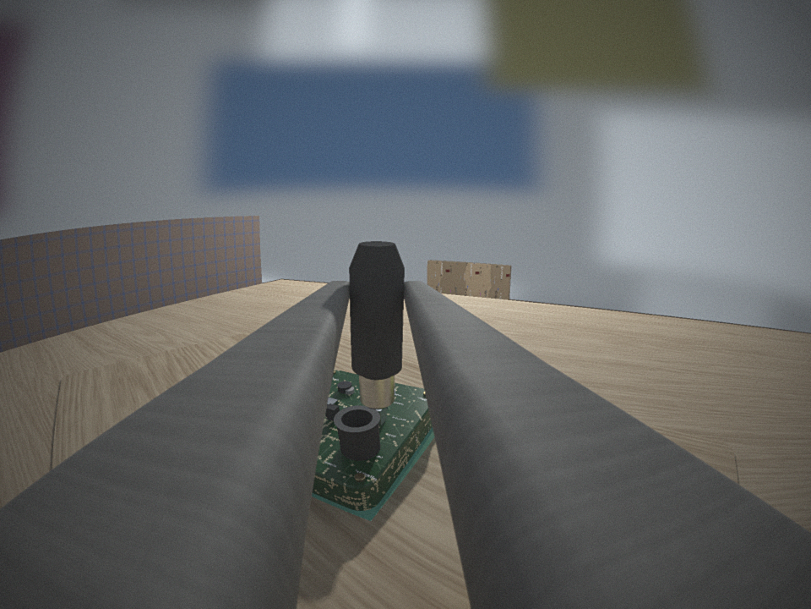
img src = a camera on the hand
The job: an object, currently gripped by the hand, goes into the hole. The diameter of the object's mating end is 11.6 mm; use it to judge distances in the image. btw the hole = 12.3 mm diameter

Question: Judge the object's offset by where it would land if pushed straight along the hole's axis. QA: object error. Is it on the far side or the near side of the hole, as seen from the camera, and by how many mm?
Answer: Near side, 13.2 mm
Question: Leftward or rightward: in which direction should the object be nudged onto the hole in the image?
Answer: Leftward
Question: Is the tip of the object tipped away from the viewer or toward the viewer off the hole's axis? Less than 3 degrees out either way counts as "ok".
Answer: ok
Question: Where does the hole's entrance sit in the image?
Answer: (356, 418)
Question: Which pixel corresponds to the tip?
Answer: (377, 402)
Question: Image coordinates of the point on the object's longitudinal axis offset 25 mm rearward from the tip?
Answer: (376, 334)
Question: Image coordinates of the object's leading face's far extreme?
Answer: (376, 396)
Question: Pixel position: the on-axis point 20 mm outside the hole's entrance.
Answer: (351, 373)
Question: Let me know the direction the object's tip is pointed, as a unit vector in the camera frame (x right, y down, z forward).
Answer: [-0.03, 0.95, 0.31]
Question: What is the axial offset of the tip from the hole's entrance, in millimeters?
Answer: 14.8
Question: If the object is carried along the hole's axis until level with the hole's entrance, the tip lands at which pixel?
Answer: (380, 437)
